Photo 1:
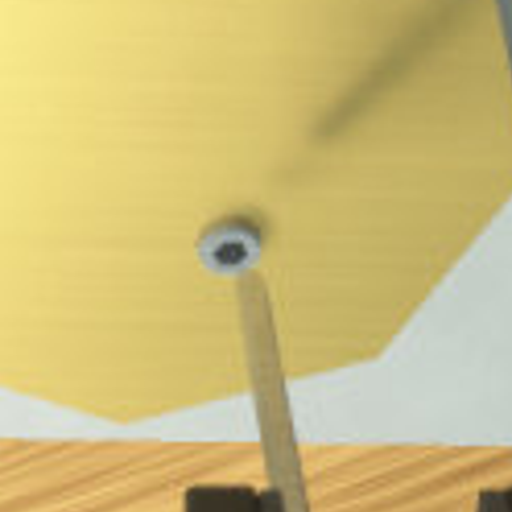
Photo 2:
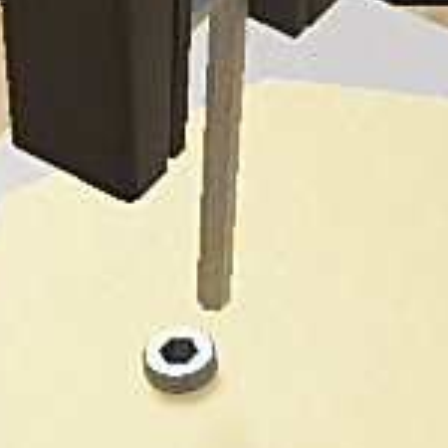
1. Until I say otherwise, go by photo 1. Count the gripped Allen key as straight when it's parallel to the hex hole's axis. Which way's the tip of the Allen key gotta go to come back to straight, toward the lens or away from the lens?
Toward
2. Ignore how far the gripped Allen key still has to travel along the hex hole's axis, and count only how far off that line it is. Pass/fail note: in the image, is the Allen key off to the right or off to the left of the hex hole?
Off to the right
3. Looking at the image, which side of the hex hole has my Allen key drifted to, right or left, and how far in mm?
Right, 1.4 mm
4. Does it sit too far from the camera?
No.
